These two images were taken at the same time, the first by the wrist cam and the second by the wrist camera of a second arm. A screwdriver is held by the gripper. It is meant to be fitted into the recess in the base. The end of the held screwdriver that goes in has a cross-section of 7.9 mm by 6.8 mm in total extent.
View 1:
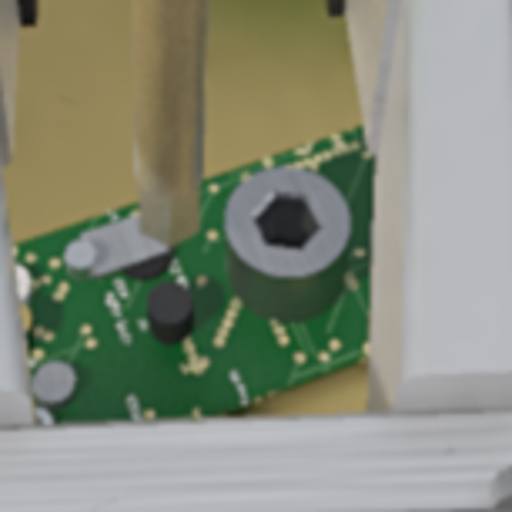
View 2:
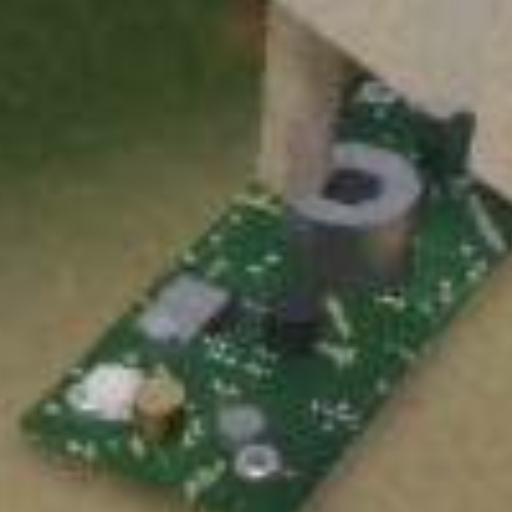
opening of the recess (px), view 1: (287, 220)
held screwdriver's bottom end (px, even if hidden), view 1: (168, 219)
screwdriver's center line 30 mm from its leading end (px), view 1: (170, 55)
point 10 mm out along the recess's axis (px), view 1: (288, 171)
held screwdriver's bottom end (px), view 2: (294, 180)
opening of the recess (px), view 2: (350, 182)
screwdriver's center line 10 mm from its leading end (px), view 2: (301, 99)
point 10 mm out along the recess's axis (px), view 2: (353, 108)
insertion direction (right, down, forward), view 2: [-0.01, 0.82, 0.57]
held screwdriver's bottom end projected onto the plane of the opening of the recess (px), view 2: (291, 260)
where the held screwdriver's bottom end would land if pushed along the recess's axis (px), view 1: (171, 270)

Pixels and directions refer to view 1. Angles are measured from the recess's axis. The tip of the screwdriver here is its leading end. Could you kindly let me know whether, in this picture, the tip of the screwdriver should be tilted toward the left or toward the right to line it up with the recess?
The tip should be tilted toward the right.

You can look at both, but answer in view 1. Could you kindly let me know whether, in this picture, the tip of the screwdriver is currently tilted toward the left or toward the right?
The tip is tilted toward the left.

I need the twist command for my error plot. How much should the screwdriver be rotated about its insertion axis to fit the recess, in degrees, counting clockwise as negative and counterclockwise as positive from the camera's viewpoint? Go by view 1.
18°

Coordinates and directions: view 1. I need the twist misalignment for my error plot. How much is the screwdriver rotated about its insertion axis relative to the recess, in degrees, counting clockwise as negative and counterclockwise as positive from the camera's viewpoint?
-18°

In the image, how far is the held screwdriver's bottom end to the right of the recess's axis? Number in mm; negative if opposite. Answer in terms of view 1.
-14

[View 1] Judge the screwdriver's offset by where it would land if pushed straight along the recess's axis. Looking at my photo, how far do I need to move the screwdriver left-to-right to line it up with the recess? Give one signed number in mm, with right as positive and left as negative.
+14 mm

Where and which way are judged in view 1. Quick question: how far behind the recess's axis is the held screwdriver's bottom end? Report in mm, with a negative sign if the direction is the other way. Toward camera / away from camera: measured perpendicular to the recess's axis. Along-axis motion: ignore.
-7
